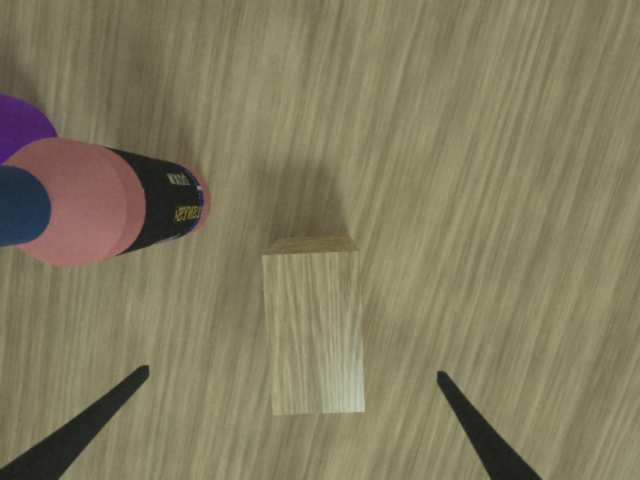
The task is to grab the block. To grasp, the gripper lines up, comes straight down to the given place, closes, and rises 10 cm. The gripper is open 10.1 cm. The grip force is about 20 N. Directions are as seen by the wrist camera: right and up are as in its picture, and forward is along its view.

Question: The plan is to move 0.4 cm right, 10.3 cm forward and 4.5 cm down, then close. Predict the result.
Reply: It's held firmly, and lifts cleanly.

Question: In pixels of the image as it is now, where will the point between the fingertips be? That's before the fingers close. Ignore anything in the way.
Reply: (311, 378)

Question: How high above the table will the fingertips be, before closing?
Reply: 4.2 cm

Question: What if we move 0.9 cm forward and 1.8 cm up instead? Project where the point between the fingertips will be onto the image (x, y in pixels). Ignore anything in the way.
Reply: (294, 315)

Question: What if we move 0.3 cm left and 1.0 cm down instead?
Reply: (284, 402)

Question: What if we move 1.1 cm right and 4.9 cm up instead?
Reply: (323, 234)
